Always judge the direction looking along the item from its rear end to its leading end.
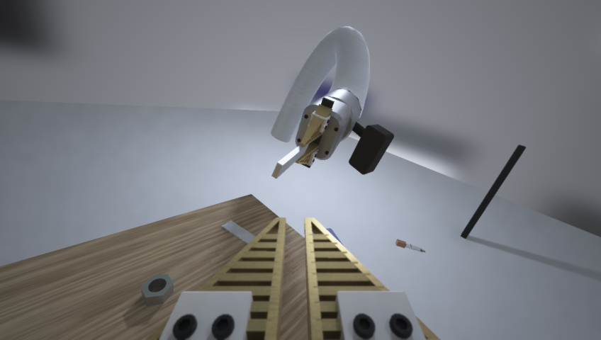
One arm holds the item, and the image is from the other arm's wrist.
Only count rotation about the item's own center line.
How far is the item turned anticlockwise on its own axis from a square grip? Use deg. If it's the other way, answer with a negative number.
7
